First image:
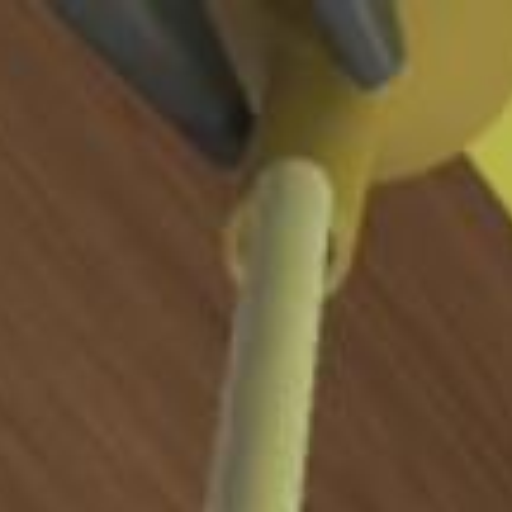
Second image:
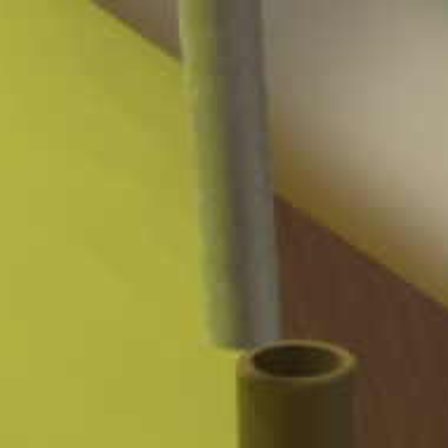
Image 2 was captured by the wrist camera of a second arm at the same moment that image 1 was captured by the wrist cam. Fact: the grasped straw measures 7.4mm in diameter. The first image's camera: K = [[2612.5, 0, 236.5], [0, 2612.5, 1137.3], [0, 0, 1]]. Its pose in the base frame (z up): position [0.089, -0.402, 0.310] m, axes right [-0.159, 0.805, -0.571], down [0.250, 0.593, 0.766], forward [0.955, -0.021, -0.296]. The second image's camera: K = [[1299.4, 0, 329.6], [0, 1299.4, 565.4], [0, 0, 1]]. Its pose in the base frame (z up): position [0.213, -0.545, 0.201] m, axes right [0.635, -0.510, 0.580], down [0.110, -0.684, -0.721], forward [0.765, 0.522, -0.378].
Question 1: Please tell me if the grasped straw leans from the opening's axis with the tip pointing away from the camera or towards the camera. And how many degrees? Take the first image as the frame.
away, 0.8°
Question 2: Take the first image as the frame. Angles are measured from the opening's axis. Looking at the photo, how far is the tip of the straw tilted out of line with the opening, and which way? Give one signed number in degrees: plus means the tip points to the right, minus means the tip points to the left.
-3.4°
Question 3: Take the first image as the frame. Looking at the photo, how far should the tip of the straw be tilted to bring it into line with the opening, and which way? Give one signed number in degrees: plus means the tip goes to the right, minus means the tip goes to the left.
3.4°
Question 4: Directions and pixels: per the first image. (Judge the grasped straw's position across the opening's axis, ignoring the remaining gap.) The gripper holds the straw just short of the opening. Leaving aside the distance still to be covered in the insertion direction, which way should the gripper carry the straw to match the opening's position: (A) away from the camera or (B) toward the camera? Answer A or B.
A
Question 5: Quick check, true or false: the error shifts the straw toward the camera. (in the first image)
True
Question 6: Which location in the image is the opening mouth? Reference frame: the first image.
(285, 249)
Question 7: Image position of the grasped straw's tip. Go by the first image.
(292, 196)
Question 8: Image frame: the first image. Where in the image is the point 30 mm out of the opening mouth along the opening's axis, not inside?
(245, 401)
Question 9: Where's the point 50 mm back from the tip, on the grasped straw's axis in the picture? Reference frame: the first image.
(257, 468)
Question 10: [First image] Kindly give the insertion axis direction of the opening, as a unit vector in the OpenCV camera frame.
[0.13, -0.70, 0.70]
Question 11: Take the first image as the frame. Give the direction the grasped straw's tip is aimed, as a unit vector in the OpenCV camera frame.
[0.07, -0.70, 0.71]
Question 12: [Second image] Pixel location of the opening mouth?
(296, 360)
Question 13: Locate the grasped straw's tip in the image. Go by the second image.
(244, 338)
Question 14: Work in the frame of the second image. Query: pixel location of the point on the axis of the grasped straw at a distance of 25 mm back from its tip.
(224, 76)
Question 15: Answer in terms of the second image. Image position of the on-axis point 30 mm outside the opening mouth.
(295, 62)
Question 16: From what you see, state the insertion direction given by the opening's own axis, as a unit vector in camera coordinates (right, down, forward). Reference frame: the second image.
[-0.01, 0.86, 0.50]
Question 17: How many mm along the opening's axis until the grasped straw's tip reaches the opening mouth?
5 mm
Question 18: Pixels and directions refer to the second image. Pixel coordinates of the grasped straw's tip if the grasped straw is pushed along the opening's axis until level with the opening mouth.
(245, 381)
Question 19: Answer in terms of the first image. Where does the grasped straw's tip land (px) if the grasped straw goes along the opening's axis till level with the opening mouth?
(298, 175)
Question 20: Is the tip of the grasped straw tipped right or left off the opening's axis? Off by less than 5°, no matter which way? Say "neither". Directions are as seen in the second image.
neither
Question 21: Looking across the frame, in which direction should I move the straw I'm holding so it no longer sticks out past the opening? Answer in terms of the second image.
To the right.
